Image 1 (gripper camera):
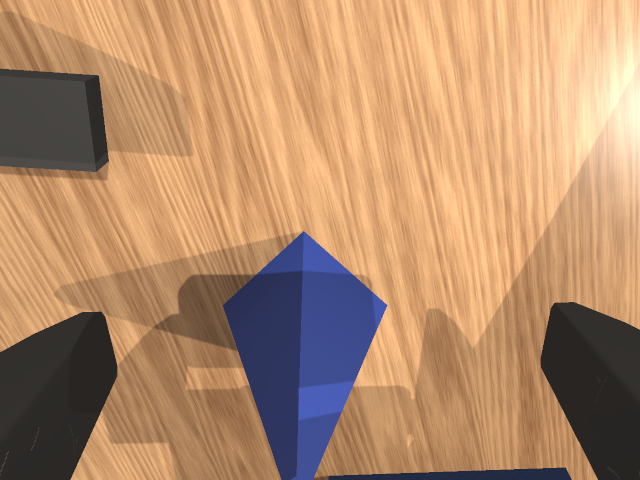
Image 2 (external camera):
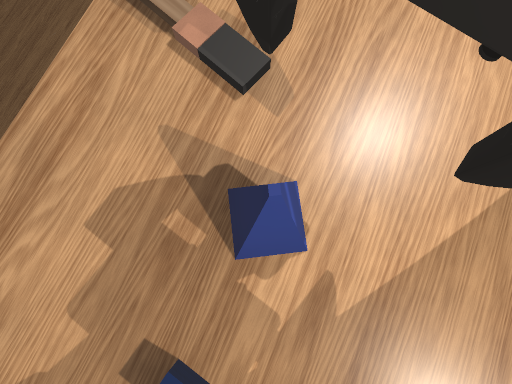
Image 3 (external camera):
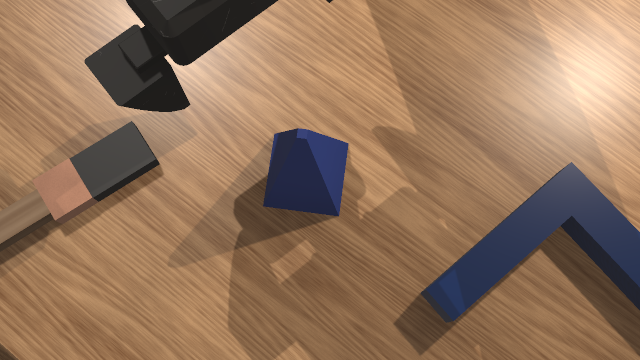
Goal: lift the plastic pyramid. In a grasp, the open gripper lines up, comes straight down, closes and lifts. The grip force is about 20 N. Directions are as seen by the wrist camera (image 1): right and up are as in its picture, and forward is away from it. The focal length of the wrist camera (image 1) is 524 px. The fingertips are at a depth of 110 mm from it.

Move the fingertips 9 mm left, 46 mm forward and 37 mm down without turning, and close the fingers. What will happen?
It's held firmly, and lifts cleanly.

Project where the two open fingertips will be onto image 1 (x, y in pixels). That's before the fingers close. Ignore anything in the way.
(144, 434) and (449, 429)

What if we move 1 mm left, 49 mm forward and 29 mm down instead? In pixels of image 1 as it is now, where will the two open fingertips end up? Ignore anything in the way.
(171, 407) and (471, 401)

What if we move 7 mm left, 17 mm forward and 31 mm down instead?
(110, 458) and (486, 451)

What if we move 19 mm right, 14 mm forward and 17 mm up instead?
(212, 258) and (599, 250)

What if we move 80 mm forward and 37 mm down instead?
(199, 400) and (450, 395)
